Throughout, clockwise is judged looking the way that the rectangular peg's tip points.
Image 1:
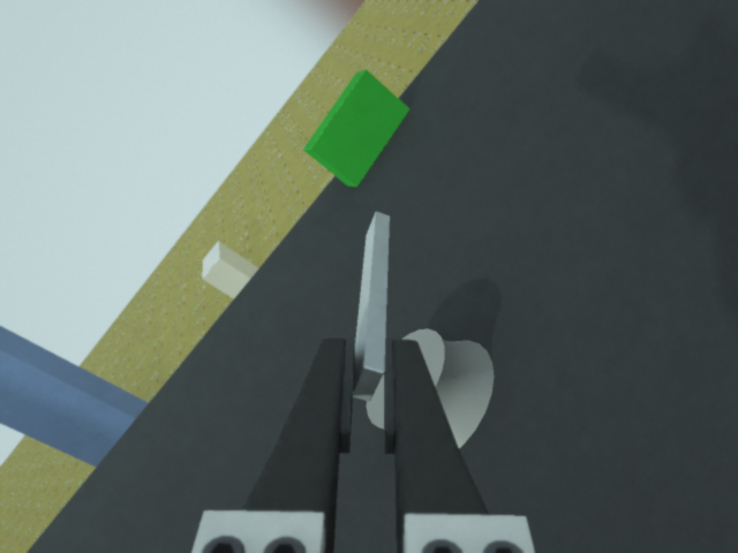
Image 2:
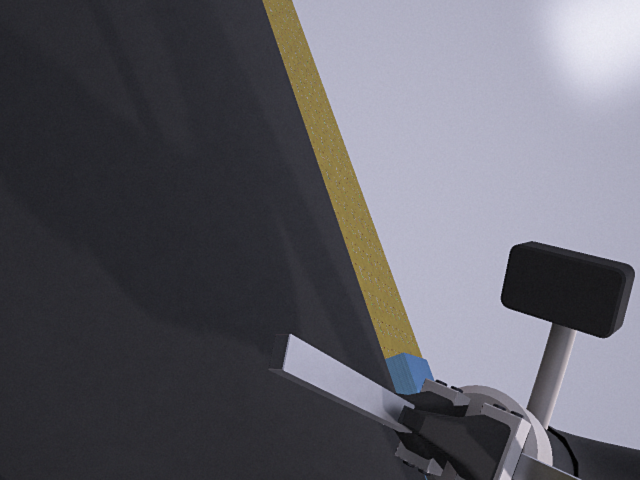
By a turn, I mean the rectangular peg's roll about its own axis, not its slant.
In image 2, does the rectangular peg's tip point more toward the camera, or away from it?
toward
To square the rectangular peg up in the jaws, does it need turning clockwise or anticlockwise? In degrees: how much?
anticlockwise, 19°
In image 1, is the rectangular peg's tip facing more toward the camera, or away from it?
away
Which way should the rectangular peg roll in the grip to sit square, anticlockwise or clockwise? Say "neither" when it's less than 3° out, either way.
anticlockwise
